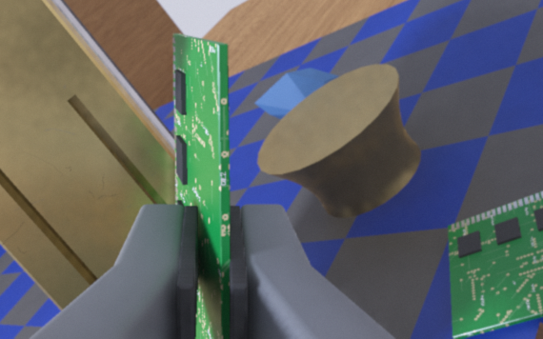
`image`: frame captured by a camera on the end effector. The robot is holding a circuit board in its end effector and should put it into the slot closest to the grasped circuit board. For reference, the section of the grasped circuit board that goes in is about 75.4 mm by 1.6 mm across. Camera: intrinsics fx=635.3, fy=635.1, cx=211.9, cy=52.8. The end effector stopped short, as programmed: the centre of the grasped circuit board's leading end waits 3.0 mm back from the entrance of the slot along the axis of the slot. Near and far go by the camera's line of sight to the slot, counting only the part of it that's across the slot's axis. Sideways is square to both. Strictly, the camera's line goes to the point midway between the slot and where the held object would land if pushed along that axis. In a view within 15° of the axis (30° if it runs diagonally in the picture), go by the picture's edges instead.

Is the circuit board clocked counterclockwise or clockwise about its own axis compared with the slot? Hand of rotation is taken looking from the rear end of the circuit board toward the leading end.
clockwise

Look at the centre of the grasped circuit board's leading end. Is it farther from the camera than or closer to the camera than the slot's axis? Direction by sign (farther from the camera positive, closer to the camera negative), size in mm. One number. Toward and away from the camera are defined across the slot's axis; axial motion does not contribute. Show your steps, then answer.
Leading end at (179, 197), slot at (174, 221)
Gap along the axis ≈ 3.0 mm
Pushed straight in, it lands at (177, 193)
Its miss has a component of 23.8 px closer to the camera
Scale that way ≈ 4.09 px/mm
Offset = 23.8 / 4.09 = 5.8 mm
=> -5.8

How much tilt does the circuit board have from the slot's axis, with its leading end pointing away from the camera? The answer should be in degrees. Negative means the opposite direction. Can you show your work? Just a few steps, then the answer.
Leading end at (179, 197)
50 mm back along its center line: (222, 289)
If it were straight, that would be at (225, 293)
The difference has a component of 5.0 px closer to the camera
At about 6.13 px/mm, that's 5.0 / 6.13 = 0.8 mm
Its rear end leans asin(0.8 / 50) = 1° that way, so its leading end points farther from the camera
=> 1

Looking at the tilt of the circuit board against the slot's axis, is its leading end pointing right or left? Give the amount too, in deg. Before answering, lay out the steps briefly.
Leading end at (179, 197)
50 mm back along its center line: (222, 289)
If it were straight, that would be at (225, 293)
The difference has a component of 1.0 px left
At about 6.6 px/mm, that's 1.0 / 6.6 = 0.2 mm
Its rear end leans asin(0.2 / 50) = 0° that way
=> 0°
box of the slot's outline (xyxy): [69, 97, 271, 334]
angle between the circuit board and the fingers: 13°
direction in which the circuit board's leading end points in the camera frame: [-0.18, -0.06, 0.98]
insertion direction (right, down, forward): [-0.19, -0.07, 0.98]
